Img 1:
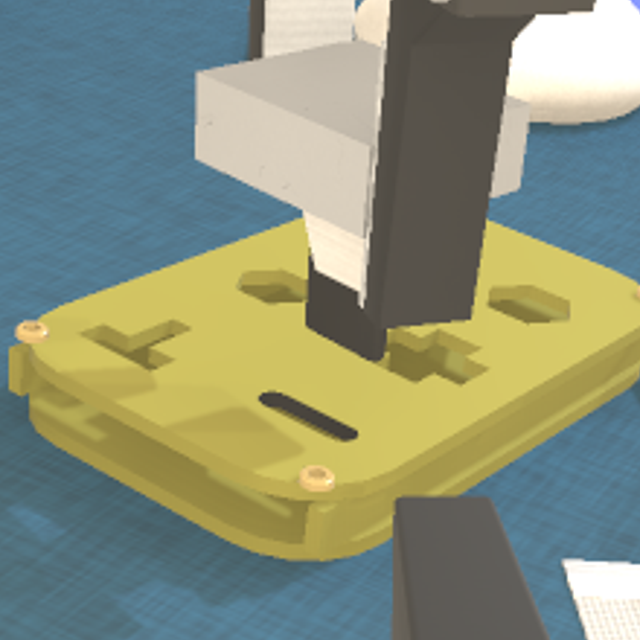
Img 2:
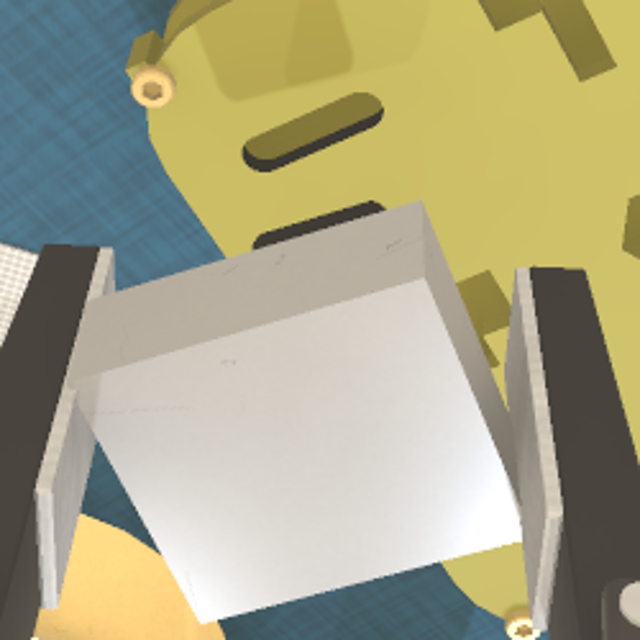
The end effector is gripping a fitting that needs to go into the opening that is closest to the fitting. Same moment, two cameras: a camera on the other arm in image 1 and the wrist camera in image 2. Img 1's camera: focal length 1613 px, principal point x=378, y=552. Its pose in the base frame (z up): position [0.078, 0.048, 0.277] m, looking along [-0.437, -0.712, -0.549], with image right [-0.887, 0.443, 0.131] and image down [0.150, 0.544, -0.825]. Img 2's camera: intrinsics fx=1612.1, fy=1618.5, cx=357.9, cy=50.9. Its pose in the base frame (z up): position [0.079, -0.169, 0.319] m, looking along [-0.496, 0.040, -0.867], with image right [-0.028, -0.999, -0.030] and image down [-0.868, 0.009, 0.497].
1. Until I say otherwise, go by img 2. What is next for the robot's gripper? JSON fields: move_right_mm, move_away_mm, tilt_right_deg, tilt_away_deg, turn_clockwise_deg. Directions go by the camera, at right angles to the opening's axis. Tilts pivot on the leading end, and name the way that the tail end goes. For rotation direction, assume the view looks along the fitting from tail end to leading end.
{"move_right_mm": -2.0, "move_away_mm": -5.4, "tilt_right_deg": -1, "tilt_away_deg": 3, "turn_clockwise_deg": -8}

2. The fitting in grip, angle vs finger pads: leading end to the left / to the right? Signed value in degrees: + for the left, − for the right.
0

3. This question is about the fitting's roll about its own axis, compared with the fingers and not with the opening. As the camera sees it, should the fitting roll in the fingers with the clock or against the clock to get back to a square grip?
with the clock

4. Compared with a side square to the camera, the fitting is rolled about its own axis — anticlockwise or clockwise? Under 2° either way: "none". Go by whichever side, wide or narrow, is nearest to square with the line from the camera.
Anticlockwise
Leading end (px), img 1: x=344, y=341
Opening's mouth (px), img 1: x=307, y=416
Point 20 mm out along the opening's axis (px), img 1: x=321, y=303
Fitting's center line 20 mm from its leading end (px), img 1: x=353, y=224
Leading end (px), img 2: x=319, y=227
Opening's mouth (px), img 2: x=311, y=132
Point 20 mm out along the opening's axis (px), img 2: x=302, y=228
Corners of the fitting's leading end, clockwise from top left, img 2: x=253, y=235, x=377, y=198, x=386, y=218, x=262, y=255
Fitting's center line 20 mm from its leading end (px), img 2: x=313, y=329
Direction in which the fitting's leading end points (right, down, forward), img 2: [0.01, -0.46, 0.89]
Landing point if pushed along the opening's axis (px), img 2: x=324, y=170
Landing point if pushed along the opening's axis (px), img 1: x=335, y=408
